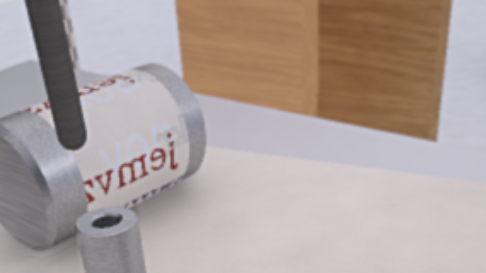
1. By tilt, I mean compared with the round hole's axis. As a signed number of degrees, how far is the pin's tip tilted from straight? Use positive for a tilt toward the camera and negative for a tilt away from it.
-8°

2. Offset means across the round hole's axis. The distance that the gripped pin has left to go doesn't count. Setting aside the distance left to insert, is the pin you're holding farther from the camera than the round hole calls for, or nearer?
Nearer

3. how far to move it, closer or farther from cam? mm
farther, 4.6 mm

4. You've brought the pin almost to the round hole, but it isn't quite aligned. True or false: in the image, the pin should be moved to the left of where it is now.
False

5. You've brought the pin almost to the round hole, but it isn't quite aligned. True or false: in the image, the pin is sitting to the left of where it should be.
True
